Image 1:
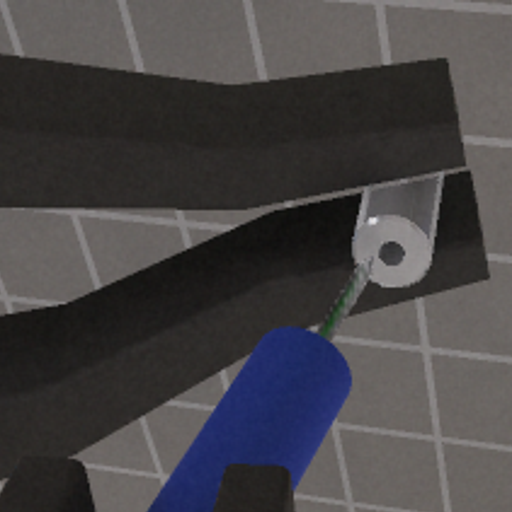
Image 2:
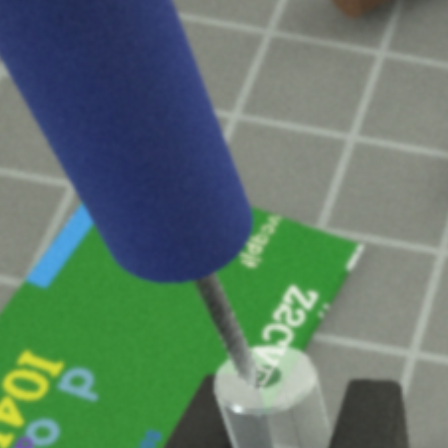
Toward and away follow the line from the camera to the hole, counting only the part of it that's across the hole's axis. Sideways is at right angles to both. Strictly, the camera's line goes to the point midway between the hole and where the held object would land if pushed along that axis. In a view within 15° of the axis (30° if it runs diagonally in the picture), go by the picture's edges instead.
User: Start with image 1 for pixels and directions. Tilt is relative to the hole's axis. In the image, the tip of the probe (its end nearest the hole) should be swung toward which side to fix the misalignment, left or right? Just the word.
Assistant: left
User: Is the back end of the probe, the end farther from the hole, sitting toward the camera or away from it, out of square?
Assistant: Away from it
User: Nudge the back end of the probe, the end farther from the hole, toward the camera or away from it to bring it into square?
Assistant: Toward the camera
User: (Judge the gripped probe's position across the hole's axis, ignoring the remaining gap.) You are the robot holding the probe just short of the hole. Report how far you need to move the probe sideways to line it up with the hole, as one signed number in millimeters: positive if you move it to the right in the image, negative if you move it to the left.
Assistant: +2.0 mm
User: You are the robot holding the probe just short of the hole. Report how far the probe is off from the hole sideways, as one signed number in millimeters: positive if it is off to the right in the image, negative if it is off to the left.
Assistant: -2.0 mm
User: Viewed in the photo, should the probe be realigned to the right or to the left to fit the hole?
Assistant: Right
